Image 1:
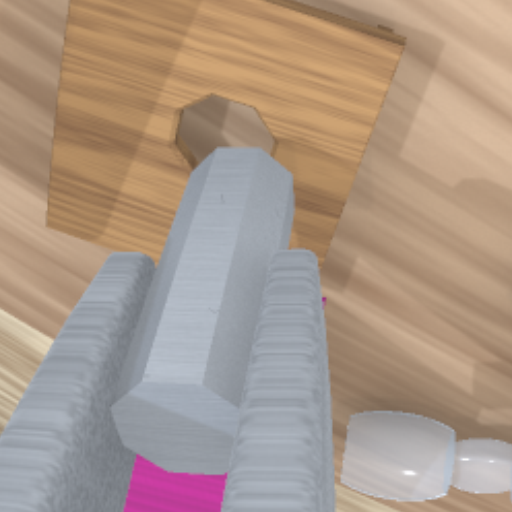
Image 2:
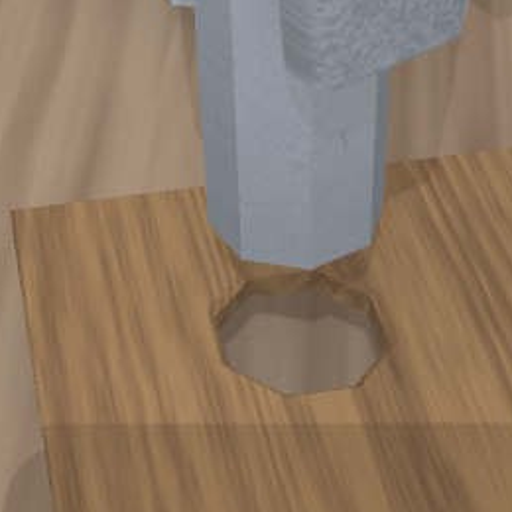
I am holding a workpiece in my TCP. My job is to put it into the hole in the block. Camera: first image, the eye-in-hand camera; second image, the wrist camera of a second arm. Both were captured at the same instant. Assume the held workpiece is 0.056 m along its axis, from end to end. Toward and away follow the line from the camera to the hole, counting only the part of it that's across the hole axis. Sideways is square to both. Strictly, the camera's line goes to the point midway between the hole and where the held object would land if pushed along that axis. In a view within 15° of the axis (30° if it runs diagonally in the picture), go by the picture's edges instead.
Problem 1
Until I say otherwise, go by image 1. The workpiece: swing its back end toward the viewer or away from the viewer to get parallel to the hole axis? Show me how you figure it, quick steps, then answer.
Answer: Tip at [243, 191]
50 mm back along its center line: [191, 397]
If it were straight, that would be at [166, 402]
The difference has a component of 12.6 px toward the viewer
At about 4.3 px/mm, that's 12.6 / 4.3 = 2.9 mm
Its back end leans asin(2.9 / 50) = 3° that way, so its tip points away from the viewer
Answer: Away

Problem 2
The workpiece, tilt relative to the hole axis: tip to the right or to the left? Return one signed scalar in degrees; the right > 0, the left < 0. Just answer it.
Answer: -3
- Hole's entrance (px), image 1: [221, 144]
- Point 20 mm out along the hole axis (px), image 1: [194, 206]
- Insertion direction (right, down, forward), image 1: [0.06, -0.55, 0.84]
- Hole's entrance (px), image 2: [301, 324]
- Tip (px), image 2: [295, 211]
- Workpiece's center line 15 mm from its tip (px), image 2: [295, 102]
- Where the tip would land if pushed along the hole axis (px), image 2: [290, 282]
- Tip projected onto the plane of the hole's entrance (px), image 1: [256, 157]
